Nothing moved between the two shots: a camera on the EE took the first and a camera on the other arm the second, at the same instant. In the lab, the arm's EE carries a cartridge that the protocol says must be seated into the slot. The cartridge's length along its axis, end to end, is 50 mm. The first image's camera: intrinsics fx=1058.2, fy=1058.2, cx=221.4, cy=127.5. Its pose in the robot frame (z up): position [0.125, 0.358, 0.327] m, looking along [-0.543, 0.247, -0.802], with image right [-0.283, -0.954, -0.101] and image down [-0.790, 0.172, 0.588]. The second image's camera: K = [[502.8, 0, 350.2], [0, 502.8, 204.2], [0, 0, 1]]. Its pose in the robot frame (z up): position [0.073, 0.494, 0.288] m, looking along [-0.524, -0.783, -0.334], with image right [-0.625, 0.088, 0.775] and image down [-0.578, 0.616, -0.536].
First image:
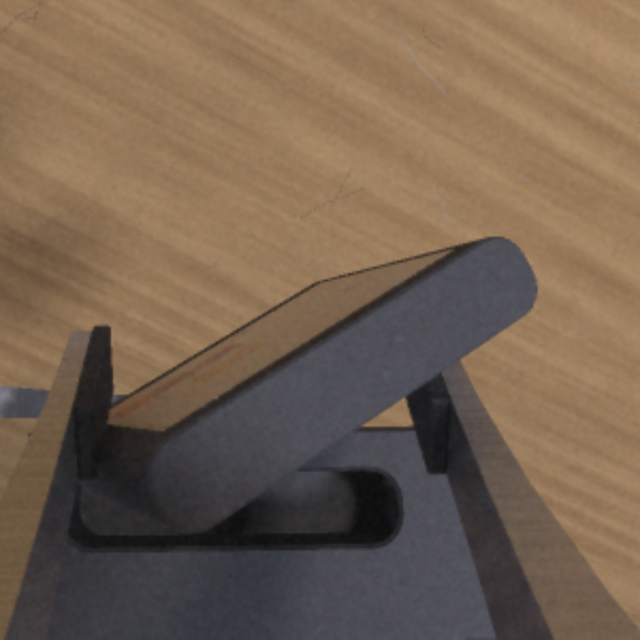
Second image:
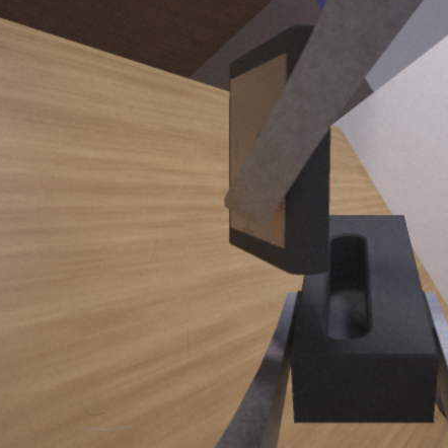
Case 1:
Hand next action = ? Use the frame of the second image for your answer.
Tilt the cartridge's rear end 3° left and 18° toward the camera, pivoting on its leading end. Roll it 29° clockwise, as seen from its rear end. Shift the cartridge 19 mm right. Then slide it straight in.
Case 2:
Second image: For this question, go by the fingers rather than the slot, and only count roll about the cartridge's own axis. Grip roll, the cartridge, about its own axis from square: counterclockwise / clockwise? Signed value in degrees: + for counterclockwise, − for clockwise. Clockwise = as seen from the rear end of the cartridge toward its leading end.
29
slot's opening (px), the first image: (231, 509)
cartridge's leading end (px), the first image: (216, 379)
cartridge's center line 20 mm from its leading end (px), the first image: (261, 377)
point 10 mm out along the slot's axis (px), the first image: (231, 515)
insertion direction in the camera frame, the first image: [0.01, 0.26, 0.97]
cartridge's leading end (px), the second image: (272, 255)
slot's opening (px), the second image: (347, 276)
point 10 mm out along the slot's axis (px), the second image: (347, 241)
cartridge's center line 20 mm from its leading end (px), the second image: (272, 174)
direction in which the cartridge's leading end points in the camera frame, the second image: [-0.02, 1.00, 0.08]
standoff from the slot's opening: 7 mm
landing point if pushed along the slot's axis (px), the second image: (273, 280)
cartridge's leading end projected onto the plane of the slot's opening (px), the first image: (216, 380)
